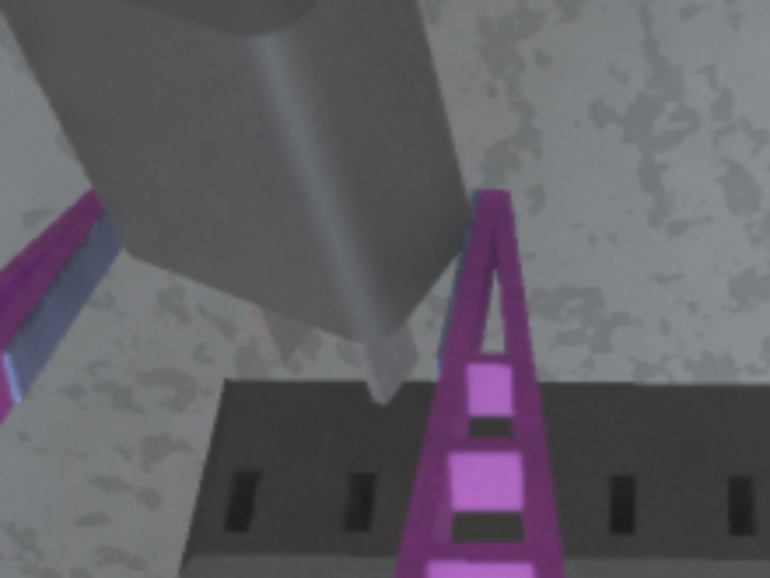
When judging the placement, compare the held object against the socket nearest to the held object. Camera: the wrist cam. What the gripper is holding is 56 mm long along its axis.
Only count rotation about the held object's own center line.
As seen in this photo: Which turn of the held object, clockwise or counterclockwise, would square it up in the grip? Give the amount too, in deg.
counterclockwise, 27.1°
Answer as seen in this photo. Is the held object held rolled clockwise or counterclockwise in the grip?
clockwise
